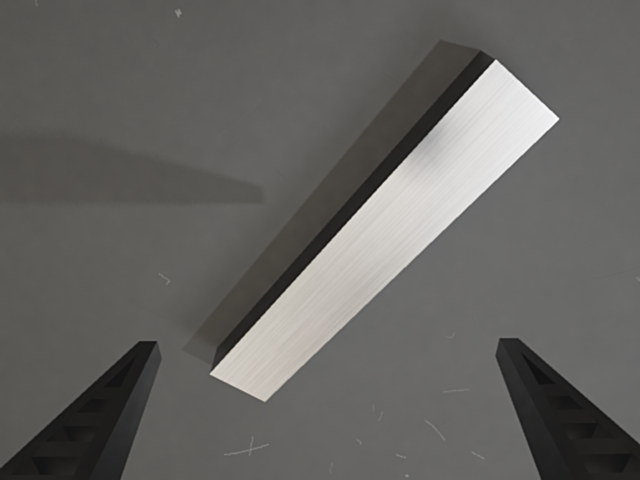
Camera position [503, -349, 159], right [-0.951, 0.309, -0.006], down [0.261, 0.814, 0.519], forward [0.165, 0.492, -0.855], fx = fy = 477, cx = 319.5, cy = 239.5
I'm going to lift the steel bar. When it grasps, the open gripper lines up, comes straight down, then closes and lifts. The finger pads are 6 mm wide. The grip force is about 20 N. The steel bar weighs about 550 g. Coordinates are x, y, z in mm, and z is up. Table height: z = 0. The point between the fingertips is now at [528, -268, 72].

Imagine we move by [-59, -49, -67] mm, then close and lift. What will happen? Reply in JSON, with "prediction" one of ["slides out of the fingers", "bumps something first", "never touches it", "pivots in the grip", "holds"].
{"prediction": "never touches it"}
